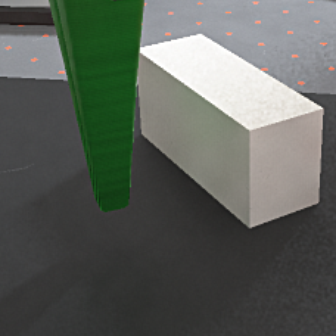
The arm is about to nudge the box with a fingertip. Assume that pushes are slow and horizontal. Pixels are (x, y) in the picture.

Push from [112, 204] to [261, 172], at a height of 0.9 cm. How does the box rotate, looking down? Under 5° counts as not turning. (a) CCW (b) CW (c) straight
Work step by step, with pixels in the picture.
In the picture, it goes mostly right.
The center of mass is at [223, 122]. Projected to the push's height, it's at [223, 140].
The push's line passes below the center of mass.
Pushing right, below the center of mass, turns it counterclockwise.
Answer: a
